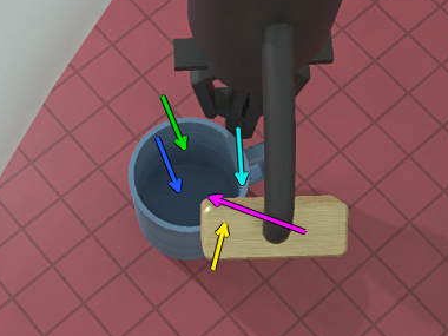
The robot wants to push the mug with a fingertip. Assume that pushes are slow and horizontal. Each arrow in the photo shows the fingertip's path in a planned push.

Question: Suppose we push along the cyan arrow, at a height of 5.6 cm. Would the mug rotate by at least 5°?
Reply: Yes.

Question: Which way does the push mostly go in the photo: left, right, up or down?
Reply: down

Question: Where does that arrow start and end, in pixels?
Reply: From (238, 128) to (242, 183)
